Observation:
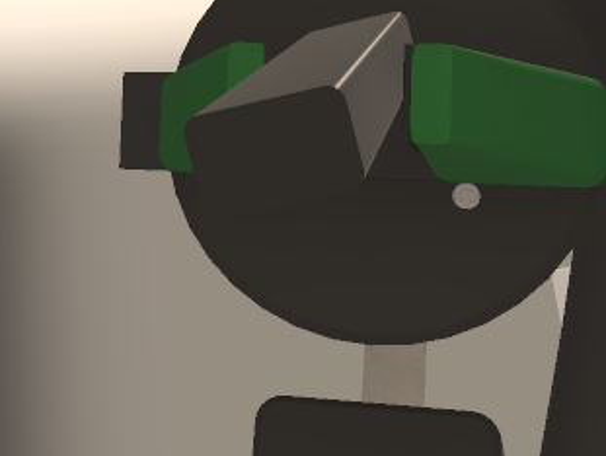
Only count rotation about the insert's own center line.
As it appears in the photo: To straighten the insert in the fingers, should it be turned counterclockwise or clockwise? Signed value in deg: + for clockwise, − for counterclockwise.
14
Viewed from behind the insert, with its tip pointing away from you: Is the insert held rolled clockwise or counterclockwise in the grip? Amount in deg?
14° clockwise
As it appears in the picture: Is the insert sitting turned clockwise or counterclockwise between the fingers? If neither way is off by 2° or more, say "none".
Counterclockwise
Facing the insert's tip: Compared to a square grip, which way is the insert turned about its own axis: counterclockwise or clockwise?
Counterclockwise
